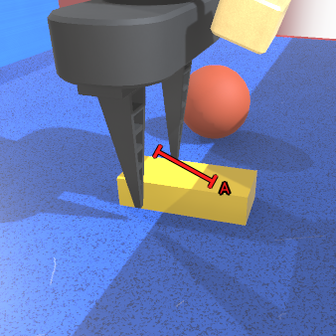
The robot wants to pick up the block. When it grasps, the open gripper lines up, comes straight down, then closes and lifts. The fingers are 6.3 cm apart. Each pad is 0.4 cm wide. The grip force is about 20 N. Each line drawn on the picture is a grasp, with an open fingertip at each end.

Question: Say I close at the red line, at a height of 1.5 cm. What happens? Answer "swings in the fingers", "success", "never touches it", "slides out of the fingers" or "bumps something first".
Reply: bumps something first
